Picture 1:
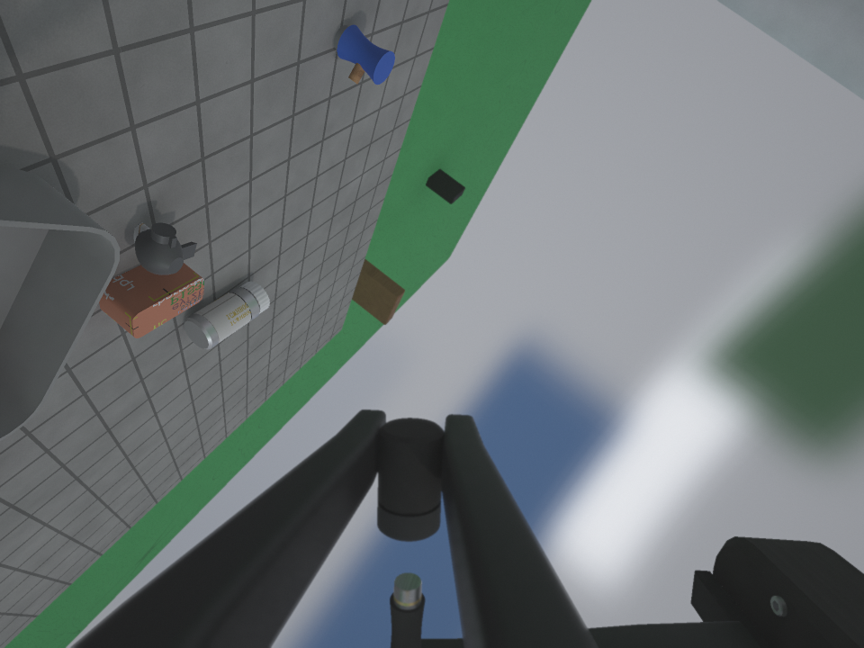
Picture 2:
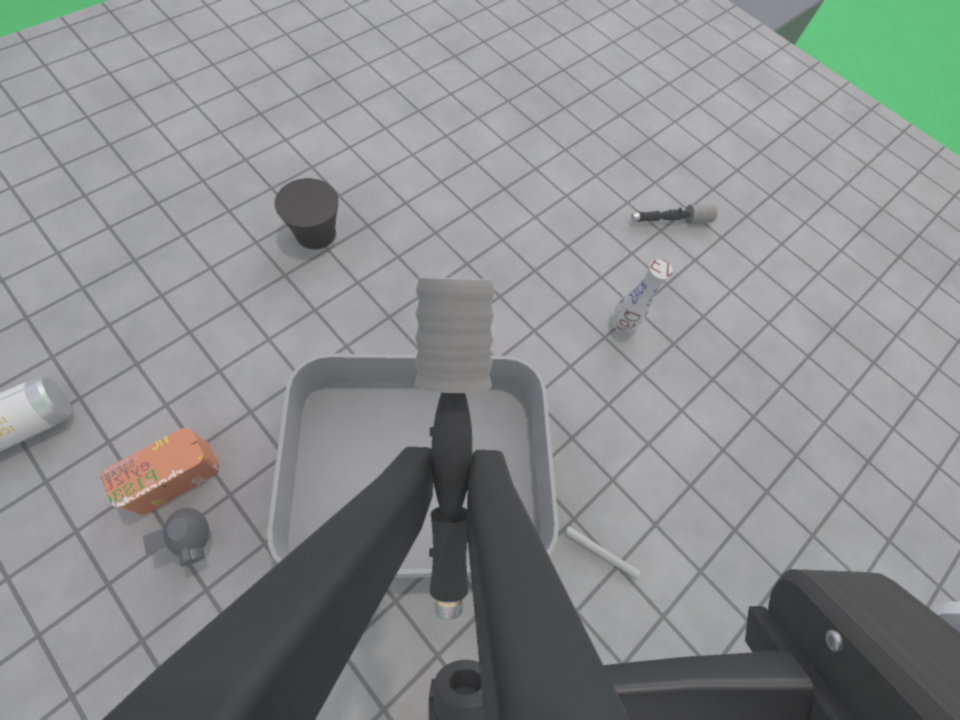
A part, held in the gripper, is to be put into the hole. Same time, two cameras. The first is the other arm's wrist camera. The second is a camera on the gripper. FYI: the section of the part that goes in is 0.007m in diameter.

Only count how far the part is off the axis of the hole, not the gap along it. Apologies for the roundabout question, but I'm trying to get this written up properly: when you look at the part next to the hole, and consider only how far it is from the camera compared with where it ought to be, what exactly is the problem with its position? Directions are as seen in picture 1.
It's too far from the camera
